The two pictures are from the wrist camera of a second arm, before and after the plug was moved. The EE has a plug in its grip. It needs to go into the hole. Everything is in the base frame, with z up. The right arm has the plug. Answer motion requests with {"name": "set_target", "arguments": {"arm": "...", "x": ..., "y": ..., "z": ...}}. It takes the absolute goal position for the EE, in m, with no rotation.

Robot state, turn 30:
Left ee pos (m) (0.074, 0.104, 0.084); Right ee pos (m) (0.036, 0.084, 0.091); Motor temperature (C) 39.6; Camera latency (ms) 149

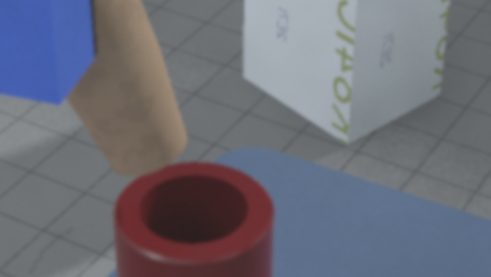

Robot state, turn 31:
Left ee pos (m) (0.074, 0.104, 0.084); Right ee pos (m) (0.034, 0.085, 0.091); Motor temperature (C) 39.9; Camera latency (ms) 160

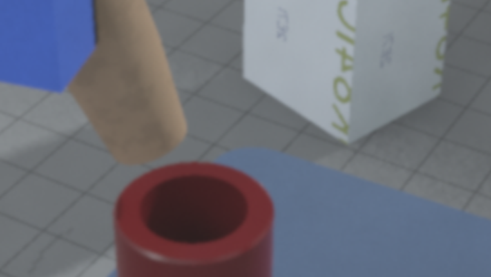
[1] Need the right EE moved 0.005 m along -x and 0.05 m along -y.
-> {"name": "set_target", "arguments": {"arm": "right", "x": 0.029, "y": 0.035, "z": 0.091}}
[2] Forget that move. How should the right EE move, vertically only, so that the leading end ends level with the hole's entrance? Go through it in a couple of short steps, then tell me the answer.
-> Now at (0.034, 0.085, 0.091)
Move by (0.000, 0.000, -0.006)
x: 0.034 + 0.000 = 0.034
y: 0.085 + 0.000 = 0.085
z: 0.091 - 0.006 = 0.085
Answer: {"name": "set_target", "arguments": {"arm": "right", "x": 0.034, "y": 0.085, "z": 0.085}}
